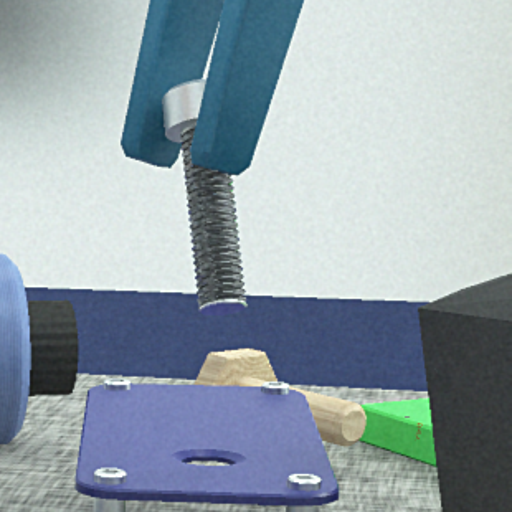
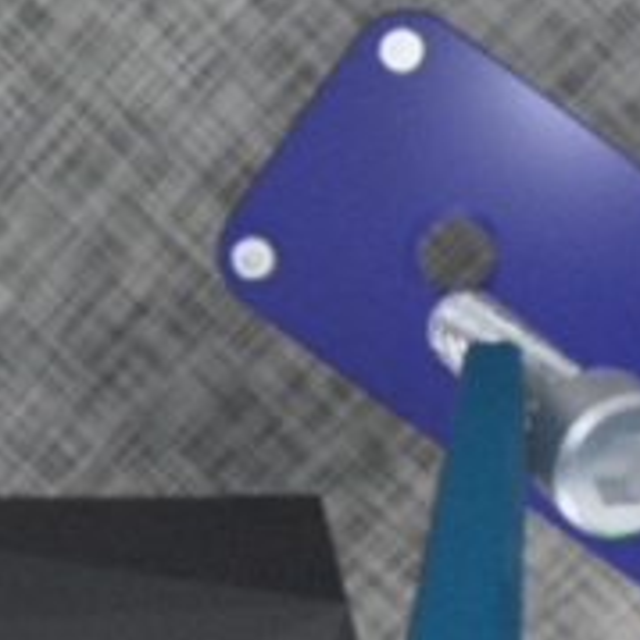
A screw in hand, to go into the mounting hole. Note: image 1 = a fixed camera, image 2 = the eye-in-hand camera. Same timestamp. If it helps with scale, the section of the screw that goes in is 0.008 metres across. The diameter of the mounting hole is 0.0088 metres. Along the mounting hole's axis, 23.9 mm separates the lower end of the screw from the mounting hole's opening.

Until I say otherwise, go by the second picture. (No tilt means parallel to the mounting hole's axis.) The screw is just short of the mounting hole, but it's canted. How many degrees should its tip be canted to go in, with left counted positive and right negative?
-24°
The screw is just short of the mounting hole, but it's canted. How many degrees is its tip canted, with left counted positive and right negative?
+24°
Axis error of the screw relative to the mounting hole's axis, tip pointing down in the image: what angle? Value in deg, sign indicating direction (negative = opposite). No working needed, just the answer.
-9
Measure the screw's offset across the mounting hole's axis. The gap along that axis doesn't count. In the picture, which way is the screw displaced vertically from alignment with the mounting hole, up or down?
Down
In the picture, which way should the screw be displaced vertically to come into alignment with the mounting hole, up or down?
Up
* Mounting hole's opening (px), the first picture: x=208, y=457
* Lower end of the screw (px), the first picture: x=222, y=309
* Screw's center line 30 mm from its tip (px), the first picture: x=204, y=137
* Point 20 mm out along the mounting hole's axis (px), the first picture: x=213, y=337
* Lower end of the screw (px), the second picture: x=464, y=325
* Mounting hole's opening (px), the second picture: x=453, y=255
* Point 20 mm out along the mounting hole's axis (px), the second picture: x=437, y=279
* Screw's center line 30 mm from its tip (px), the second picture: x=587, y=432
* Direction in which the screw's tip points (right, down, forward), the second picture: [-0.43, -0.33, 0.84]
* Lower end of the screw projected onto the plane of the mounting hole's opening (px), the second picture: x=479, y=291
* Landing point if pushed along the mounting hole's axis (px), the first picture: x=217, y=450
